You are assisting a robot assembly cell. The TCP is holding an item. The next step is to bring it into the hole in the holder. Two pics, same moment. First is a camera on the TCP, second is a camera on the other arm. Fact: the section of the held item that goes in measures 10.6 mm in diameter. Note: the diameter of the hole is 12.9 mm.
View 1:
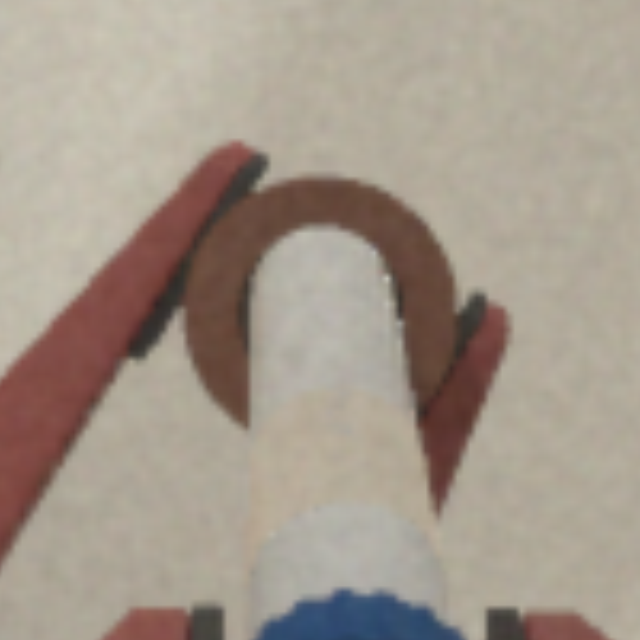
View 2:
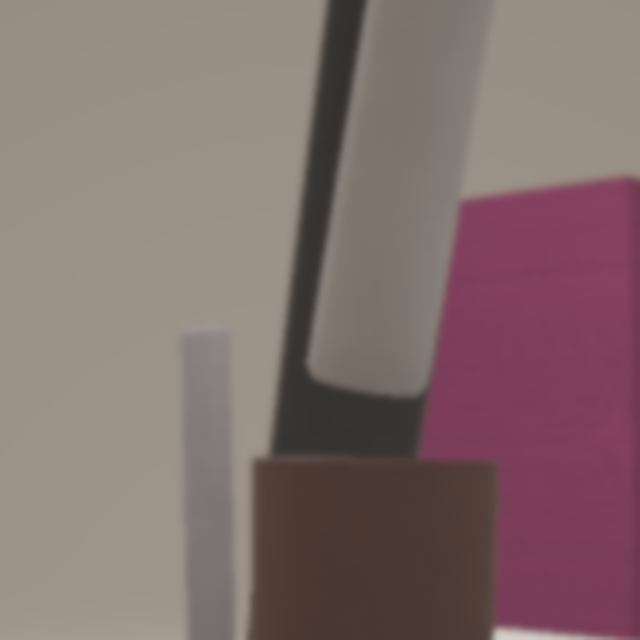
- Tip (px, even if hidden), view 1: (321, 292)
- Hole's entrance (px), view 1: (320, 313)
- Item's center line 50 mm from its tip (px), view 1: (339, 501)
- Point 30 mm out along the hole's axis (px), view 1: (321, 320)
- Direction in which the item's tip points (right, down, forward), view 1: [-0.02, -0.34, 0.94]
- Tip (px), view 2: (366, 383)
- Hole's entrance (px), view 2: (375, 457)
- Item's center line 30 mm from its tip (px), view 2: (423, 46)
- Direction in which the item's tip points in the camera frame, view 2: [-0.16, 0.92, 0.35]
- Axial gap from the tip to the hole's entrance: 6.5 mm
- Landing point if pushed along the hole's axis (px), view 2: (364, 457)
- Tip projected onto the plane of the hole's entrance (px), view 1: (321, 291)
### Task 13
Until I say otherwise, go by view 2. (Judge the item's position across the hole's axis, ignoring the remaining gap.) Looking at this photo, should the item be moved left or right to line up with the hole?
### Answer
It should be moved right.
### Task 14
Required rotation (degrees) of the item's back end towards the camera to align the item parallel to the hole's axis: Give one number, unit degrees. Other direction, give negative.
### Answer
-11
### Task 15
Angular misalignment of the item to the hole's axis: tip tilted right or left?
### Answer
Left
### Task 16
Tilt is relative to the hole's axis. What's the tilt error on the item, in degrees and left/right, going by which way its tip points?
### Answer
9° left
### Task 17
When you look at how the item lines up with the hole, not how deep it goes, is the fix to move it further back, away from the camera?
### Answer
No
